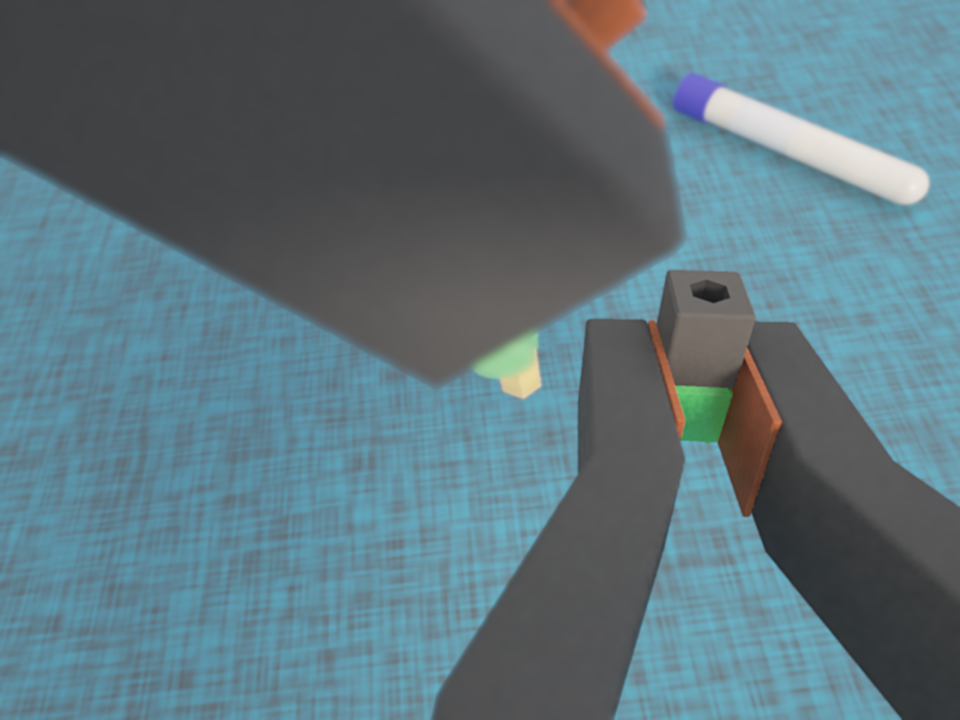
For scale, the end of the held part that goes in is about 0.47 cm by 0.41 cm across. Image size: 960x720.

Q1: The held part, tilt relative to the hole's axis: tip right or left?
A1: right

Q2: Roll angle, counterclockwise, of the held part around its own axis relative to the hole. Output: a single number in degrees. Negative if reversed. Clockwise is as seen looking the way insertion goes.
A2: 7

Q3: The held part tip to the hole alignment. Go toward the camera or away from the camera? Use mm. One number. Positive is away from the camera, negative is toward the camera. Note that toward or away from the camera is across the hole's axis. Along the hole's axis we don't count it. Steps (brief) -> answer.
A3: Tip at (521, 379), hole at (709, 291)
Gap along the axis ≈ 0.9 mm
Pushed straight in, it lands at (520, 385)
Its miss has a component of 120.1 px toward the camera
Scale that way ≈ 5.09 px/mm
Offset = 120.1 / 5.09 = 23.6 mm
=> 23.6

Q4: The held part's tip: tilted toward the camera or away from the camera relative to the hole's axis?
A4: away

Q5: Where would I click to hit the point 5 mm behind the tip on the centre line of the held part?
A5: (516, 358)

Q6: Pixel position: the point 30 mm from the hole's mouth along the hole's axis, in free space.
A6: (769, 48)

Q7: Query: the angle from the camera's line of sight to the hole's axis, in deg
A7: 57°

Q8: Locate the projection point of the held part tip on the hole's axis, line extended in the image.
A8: (711, 285)
